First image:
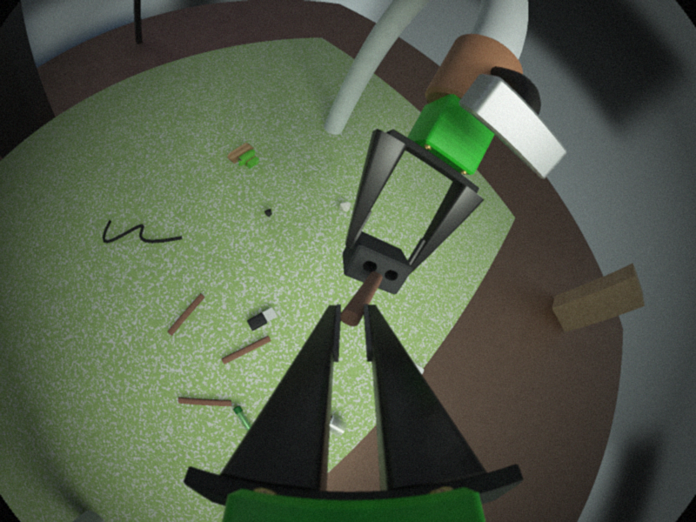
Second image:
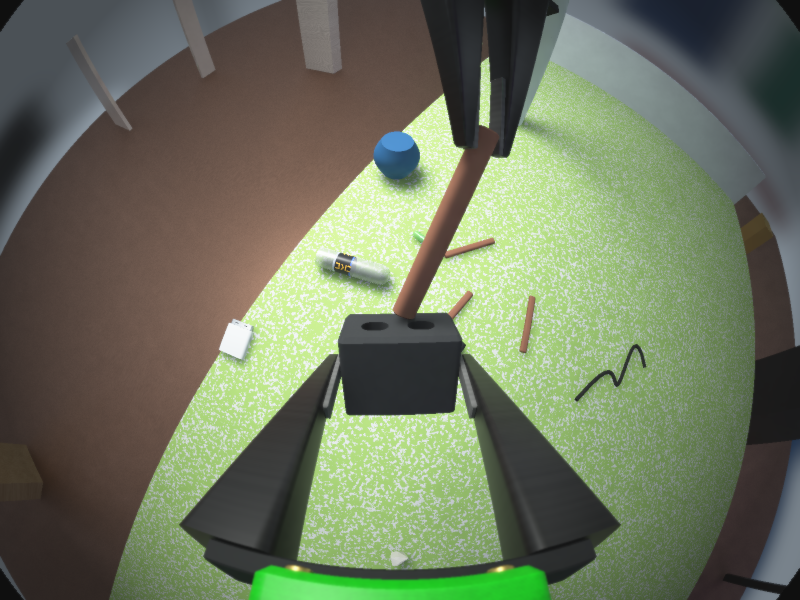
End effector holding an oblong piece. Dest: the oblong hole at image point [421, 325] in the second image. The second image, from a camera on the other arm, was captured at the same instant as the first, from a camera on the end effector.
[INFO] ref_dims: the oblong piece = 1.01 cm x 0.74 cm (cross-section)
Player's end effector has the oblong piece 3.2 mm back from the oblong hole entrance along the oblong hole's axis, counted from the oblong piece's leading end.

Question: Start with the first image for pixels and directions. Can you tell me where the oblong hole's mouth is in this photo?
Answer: (370, 266)
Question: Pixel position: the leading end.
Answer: (376, 276)
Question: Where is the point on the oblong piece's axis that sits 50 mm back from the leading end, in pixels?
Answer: (363, 297)
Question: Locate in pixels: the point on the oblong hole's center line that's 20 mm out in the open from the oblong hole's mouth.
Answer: (373, 279)
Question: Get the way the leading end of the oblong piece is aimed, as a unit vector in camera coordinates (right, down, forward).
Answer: [0.25, -0.18, 0.95]
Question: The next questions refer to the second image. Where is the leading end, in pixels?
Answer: (402, 314)
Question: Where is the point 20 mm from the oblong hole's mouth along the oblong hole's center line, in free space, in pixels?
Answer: (422, 278)
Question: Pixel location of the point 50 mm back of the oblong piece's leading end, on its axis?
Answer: (453, 205)
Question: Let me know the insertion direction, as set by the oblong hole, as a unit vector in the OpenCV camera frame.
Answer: [0.00, 0.95, 0.32]
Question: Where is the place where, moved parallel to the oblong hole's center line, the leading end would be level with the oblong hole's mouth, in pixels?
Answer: (402, 321)
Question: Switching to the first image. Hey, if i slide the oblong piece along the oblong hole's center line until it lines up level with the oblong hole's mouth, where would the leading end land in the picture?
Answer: (375, 274)
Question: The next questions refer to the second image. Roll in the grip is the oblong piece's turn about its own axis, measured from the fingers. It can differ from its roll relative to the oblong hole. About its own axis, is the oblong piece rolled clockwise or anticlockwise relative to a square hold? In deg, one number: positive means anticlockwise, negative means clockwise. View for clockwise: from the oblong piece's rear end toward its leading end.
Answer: -23
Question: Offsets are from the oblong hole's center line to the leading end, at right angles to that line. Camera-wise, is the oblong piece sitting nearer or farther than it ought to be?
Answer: farther
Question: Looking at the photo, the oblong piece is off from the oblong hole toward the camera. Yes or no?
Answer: No
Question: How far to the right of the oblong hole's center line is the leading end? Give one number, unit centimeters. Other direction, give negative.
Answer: -0.77
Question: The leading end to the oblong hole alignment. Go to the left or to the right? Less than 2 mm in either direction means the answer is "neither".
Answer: Right
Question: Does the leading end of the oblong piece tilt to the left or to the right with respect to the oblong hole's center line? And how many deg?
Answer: Left, 23°
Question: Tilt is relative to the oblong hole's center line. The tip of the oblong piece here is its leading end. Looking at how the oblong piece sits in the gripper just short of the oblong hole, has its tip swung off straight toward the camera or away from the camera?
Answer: Its tip has swung 4° away from the camera.
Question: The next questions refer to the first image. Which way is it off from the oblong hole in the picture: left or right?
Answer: Right
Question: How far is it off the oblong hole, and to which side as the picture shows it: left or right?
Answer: 2.3 mm to the right
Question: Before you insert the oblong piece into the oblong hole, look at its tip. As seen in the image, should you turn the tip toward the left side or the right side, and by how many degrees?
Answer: The left side, 12 degrees
